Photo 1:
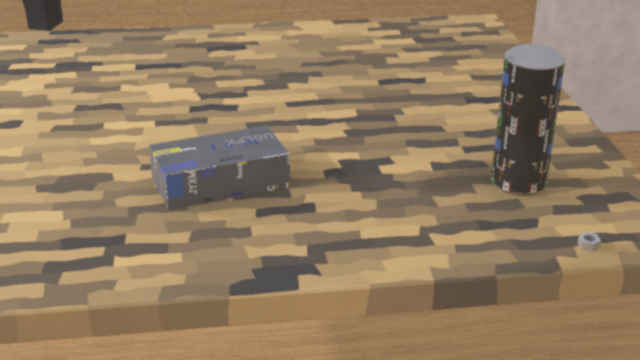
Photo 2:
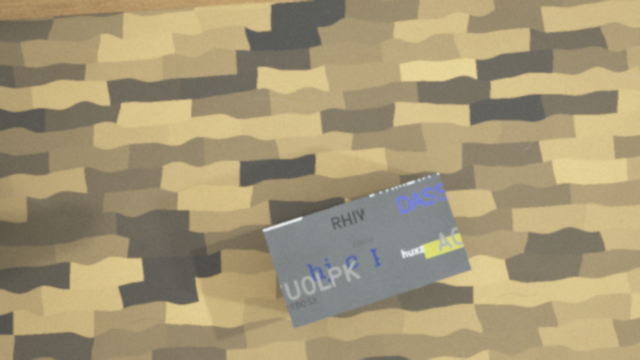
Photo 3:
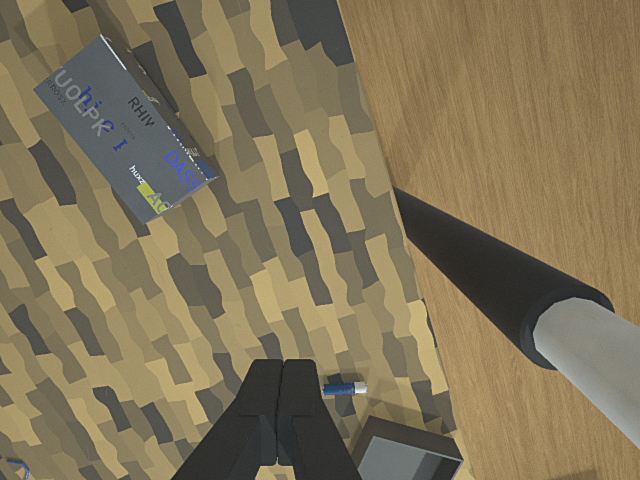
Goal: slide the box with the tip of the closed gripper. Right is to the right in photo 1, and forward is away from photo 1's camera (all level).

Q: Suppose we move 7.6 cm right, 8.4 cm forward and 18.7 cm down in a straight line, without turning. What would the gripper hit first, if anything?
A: The box
